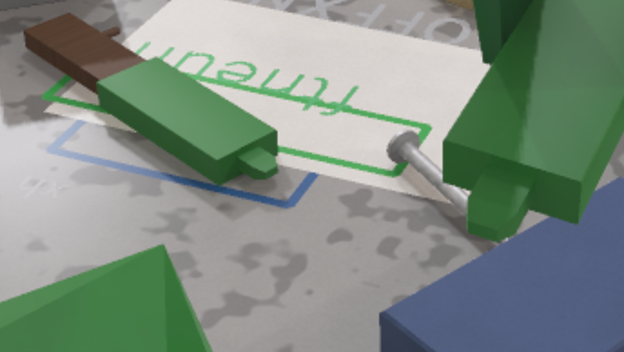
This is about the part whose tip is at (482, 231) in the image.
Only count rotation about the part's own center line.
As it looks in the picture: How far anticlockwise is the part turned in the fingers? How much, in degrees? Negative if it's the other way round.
-4
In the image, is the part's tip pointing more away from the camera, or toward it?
toward
